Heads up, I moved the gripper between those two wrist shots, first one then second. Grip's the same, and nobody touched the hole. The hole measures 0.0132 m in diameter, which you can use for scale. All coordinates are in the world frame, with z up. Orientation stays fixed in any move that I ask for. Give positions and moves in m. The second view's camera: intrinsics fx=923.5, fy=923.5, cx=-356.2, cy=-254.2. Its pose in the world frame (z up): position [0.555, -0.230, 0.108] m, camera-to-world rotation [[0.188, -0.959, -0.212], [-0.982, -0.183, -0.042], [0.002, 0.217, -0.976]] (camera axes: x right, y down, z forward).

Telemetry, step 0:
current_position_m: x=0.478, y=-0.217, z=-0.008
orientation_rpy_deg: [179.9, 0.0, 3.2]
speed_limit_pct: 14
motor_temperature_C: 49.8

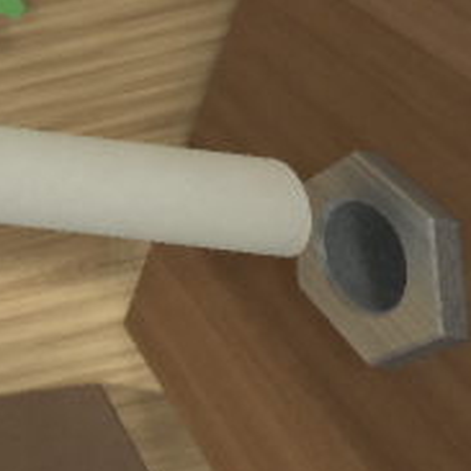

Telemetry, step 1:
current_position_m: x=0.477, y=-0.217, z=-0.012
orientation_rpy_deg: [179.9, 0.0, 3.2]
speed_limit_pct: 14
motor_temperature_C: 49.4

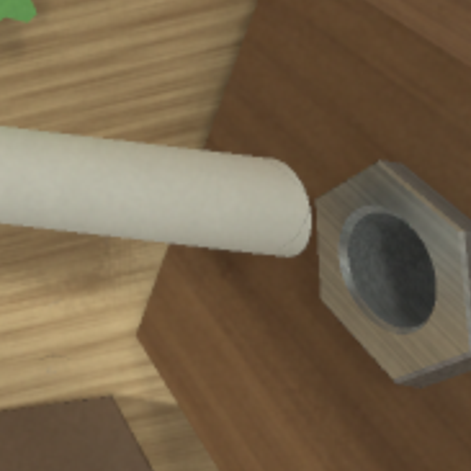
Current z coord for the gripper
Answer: -0.012
